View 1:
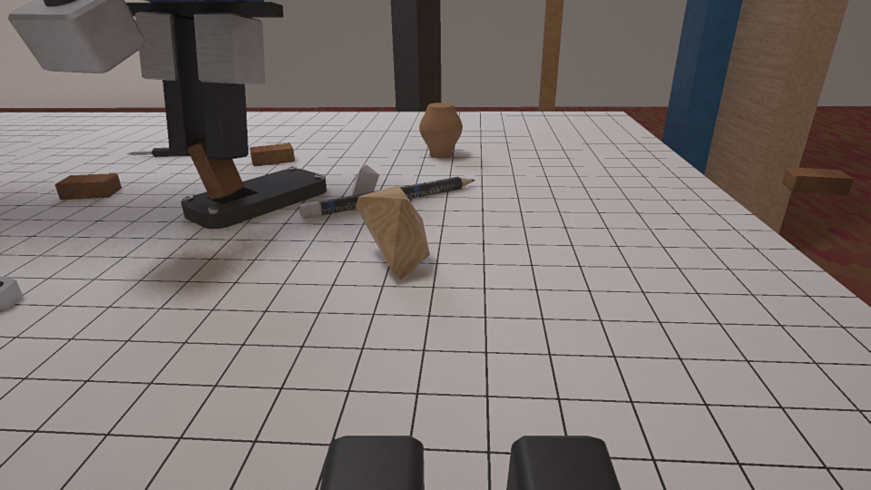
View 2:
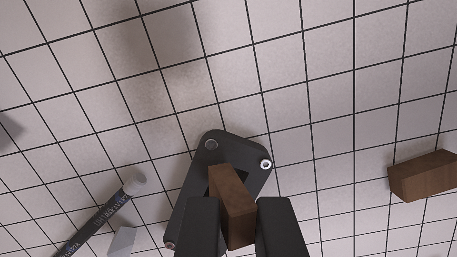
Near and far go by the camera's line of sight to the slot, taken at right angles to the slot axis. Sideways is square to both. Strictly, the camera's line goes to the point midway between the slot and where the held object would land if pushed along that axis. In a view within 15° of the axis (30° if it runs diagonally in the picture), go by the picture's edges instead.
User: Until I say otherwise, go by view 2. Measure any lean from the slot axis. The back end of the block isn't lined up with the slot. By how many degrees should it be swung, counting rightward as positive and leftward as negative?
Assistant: -17.9°

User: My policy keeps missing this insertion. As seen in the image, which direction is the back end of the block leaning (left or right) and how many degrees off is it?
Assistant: Right, 17.9 degrees

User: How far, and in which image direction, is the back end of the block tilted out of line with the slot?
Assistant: 17.9° to the right

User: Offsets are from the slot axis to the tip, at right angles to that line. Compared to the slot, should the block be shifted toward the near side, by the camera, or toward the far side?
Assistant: Toward the far side, 7.2 mm.

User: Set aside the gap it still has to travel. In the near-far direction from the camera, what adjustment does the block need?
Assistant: Move it farther from the camera.

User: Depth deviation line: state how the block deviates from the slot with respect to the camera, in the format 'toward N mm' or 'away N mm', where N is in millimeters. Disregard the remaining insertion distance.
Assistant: toward 7.2 mm

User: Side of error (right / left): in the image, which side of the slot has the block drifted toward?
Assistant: Left

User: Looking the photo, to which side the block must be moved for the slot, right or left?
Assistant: Right

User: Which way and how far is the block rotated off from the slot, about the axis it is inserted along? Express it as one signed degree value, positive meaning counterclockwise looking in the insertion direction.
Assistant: +22.1°
